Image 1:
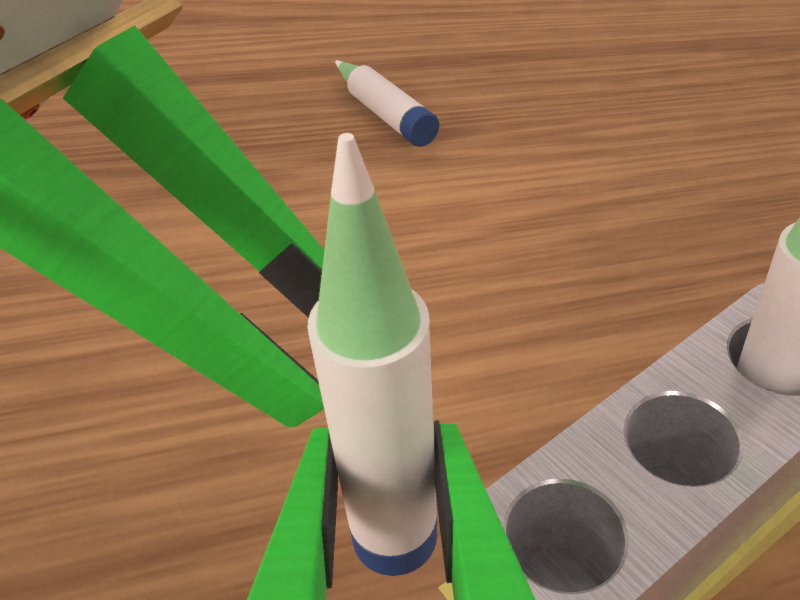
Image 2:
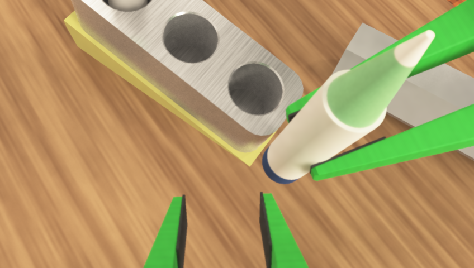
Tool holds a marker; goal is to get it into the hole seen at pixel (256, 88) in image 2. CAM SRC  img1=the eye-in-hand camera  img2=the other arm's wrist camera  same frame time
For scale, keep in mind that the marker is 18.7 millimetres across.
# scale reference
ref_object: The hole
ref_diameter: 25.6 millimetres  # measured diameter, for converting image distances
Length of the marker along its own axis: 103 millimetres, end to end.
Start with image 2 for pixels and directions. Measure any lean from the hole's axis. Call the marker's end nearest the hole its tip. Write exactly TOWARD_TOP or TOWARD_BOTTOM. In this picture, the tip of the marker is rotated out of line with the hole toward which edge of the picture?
TOWARD_BOTTOM

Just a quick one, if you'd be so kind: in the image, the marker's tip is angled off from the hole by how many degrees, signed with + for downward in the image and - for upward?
+3°

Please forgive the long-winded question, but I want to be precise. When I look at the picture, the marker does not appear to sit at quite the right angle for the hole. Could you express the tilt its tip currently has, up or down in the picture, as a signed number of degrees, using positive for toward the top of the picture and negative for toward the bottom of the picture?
-3°

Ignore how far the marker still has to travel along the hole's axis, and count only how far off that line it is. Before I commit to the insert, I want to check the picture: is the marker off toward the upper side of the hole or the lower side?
It's off toward the lower side in the picture.

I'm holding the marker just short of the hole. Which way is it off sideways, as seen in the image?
Right.
